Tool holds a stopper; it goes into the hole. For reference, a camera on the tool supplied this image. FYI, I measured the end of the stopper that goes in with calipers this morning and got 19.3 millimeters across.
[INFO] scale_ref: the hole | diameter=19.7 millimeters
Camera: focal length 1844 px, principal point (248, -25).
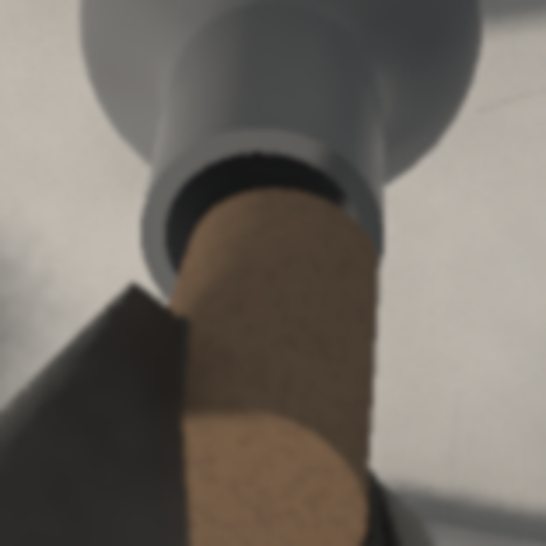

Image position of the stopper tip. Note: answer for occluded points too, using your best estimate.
(284, 267)

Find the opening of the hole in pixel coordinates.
(262, 238)

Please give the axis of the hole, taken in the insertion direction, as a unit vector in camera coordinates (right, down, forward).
[0.05, -0.39, 0.92]

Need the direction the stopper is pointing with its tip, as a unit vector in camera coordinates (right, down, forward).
[0.14, -0.50, 0.86]

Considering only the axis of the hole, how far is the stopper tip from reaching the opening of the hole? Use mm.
13.0 mm

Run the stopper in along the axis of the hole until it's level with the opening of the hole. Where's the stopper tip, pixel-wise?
(288, 197)

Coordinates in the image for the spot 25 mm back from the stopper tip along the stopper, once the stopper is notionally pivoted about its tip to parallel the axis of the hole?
(273, 435)

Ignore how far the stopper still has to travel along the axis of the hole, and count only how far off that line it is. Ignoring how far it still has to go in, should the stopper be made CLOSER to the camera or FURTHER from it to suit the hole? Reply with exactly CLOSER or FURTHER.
FURTHER

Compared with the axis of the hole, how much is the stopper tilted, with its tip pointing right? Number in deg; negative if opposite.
5

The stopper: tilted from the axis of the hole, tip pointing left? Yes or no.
no

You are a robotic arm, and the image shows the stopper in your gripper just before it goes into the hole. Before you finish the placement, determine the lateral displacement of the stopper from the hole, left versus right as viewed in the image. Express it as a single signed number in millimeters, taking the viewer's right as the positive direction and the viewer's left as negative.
+2.3 mm

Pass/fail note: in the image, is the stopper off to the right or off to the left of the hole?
Off to the right

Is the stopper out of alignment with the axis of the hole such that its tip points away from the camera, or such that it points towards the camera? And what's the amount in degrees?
towards, 7 degrees

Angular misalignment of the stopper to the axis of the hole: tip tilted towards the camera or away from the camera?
towards
